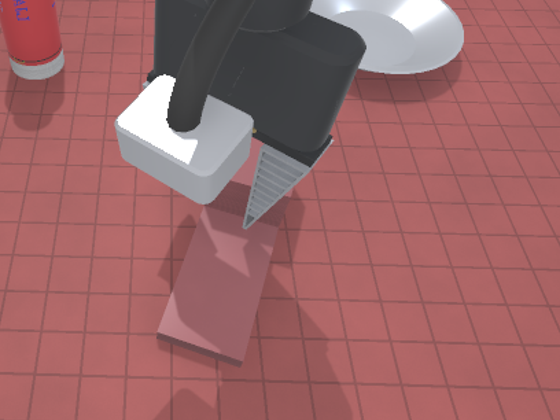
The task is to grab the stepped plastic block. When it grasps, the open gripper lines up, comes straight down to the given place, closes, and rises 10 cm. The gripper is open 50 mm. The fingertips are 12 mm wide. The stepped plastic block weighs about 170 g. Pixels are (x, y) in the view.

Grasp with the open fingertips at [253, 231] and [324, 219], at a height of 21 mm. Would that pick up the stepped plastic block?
No.
